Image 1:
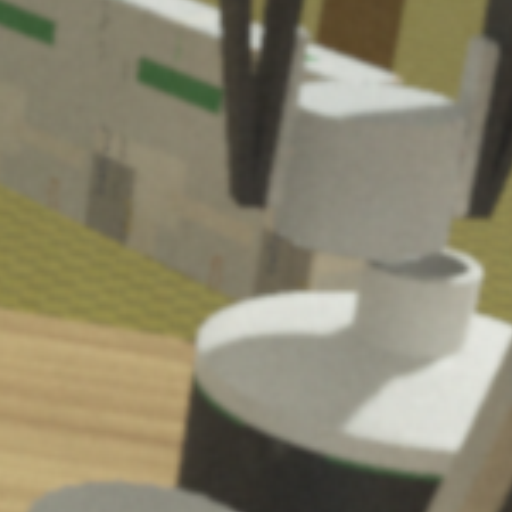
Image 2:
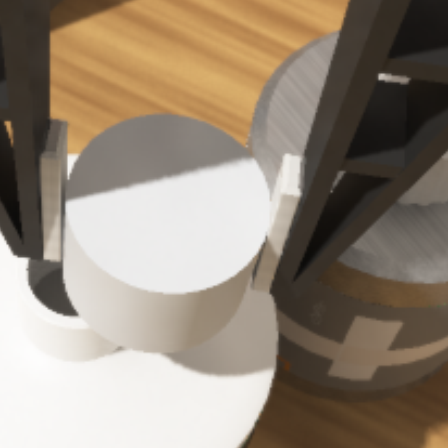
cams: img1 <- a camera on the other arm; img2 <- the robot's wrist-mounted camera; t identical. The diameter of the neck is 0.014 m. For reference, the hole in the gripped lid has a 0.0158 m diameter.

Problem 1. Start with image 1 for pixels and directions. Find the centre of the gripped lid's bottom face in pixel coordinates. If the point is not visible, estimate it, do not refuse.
[359, 235]
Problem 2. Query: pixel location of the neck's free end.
[422, 261]
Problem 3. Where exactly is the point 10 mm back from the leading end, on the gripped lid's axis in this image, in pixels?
[371, 150]
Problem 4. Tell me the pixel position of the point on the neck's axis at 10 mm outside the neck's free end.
[438, 179]
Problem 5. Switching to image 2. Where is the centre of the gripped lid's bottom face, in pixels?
[154, 269]
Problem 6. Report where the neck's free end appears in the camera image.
[77, 271]
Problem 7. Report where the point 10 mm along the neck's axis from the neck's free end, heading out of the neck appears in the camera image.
[78, 226]
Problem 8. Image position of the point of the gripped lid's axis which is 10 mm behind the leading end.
[163, 226]
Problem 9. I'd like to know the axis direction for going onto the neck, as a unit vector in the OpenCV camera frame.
[-0.08, 0.44, 0.90]
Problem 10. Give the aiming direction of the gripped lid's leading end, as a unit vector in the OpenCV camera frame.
[-0.10, 0.40, 0.91]
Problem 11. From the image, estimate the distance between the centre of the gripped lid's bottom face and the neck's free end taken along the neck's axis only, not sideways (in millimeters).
3
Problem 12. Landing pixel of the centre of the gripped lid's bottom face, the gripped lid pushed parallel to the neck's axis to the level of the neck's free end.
[153, 282]
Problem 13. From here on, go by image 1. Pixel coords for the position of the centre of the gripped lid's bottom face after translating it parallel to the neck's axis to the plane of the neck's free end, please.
[354, 258]
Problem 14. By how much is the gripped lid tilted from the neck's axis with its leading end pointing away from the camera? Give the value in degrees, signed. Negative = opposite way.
-1
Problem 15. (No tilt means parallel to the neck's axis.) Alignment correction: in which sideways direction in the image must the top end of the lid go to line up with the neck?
Right
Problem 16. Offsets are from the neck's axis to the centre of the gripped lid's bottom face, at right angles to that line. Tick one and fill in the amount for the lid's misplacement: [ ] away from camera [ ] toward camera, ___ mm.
Toward camera, 3 mm
